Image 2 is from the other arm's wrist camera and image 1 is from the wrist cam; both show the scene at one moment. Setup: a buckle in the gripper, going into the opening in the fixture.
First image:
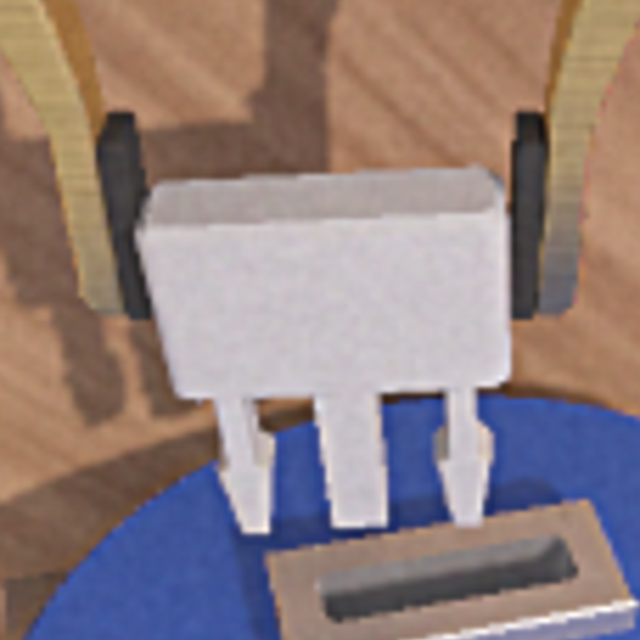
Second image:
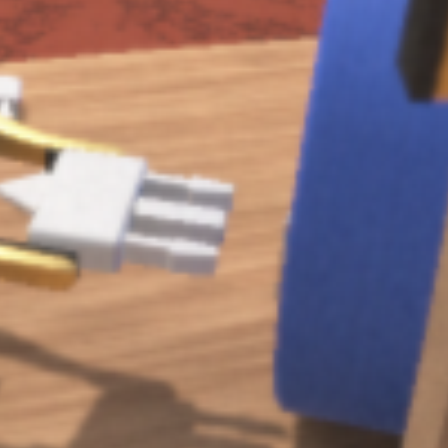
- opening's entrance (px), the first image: [448, 577]
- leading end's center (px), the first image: [361, 509]
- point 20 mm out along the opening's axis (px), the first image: [449, 438]
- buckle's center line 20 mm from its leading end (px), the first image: [341, 354]
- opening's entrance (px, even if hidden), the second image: [293, 224]
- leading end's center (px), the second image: [224, 230]
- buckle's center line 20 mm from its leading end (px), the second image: [125, 214]
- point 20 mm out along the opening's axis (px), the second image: [197, 207]
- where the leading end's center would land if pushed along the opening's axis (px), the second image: [287, 241]
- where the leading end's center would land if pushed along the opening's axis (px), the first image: [366, 593]
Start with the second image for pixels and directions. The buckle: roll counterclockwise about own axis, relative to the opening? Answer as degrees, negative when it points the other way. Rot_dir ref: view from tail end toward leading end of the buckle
-13
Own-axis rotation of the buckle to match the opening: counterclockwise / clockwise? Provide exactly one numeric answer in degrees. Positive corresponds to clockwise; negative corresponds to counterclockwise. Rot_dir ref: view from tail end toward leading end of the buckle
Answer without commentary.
-13
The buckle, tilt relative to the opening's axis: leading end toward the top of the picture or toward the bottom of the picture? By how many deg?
up, 1°
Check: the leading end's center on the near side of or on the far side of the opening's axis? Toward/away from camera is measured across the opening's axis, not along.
near side
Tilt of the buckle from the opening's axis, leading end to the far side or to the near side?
far side
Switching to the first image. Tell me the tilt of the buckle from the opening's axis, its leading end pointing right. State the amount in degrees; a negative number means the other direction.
+3
